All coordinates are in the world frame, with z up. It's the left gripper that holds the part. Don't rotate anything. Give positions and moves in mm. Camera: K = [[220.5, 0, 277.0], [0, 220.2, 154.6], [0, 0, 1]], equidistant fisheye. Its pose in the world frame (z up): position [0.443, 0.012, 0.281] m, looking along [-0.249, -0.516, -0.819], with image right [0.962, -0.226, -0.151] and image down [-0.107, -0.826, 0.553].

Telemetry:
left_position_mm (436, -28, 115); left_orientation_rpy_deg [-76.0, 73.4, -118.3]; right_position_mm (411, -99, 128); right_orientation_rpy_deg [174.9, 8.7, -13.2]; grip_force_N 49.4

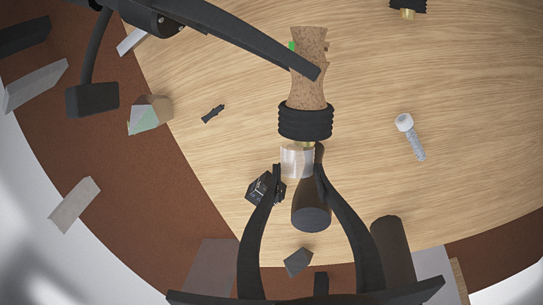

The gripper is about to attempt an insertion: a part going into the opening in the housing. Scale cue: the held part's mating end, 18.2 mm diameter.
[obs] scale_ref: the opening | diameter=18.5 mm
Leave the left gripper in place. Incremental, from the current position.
(0, 0, 0)
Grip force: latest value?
49.4 N
